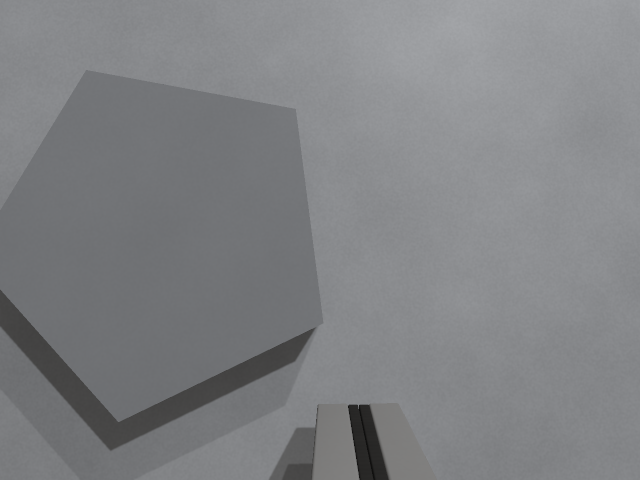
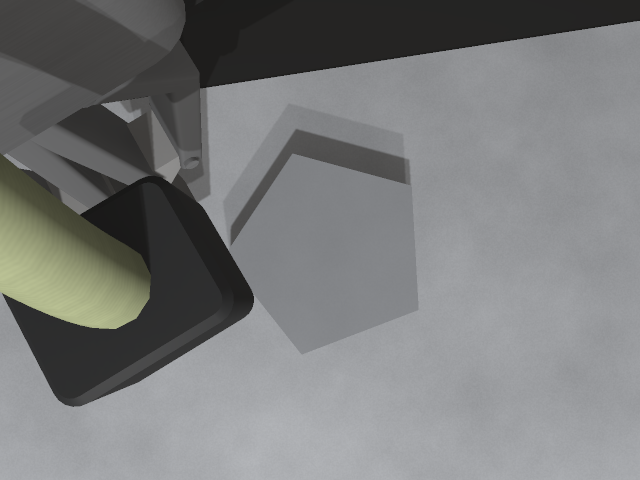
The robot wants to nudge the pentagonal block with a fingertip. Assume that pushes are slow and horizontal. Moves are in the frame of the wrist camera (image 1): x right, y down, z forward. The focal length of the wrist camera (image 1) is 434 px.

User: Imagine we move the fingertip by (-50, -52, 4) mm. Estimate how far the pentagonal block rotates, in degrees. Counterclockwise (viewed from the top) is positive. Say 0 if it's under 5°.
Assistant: 0
